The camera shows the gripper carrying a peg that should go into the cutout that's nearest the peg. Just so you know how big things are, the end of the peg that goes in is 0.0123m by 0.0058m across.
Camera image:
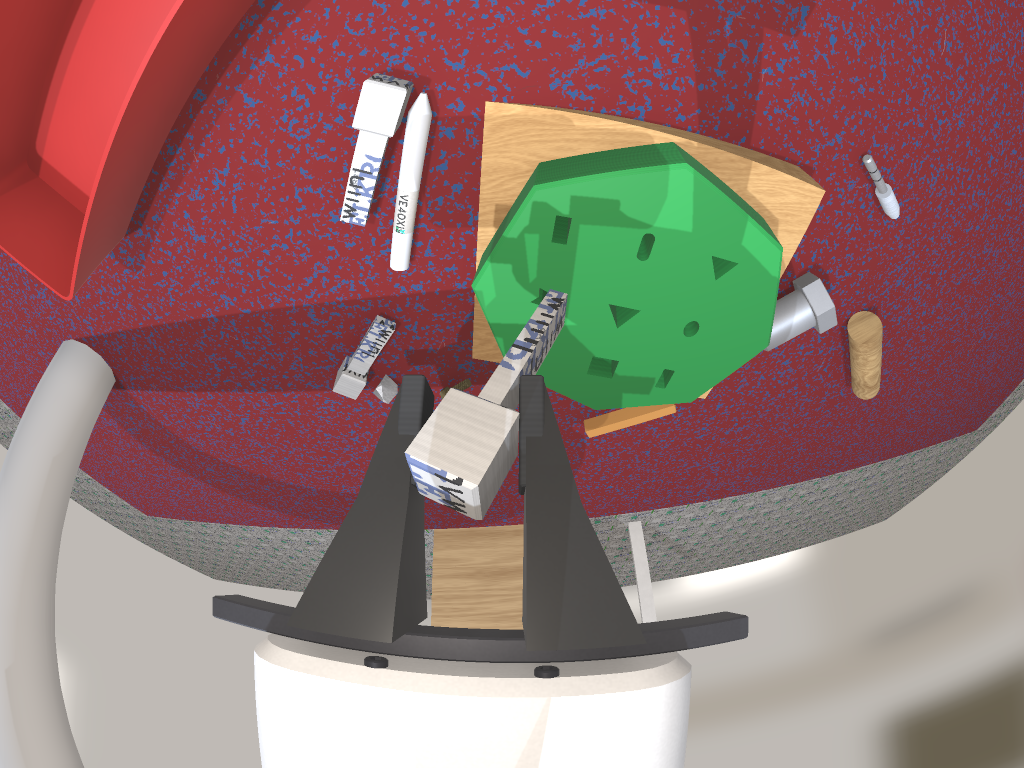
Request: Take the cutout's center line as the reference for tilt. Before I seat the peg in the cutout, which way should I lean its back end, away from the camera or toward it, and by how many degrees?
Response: Away from the camera, by 2 degrees.

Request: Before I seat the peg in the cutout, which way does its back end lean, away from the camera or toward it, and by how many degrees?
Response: Toward the camera, by 2 degrees.

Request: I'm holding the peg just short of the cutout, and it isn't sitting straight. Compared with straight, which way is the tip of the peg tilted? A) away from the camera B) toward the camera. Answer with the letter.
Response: A

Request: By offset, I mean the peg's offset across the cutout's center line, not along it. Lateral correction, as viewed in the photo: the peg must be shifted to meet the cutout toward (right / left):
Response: Left

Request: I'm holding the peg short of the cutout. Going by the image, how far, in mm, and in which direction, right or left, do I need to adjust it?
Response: 1.1 mm, left

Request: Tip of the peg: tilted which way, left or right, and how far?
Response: 17° to the right

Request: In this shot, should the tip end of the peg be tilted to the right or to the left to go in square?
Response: It should be tilted to the left.

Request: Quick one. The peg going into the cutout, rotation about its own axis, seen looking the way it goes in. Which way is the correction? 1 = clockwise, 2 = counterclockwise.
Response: 1

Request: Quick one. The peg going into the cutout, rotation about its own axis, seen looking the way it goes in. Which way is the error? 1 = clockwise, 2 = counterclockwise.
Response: 2

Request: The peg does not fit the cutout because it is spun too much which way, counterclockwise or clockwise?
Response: counterclockwise
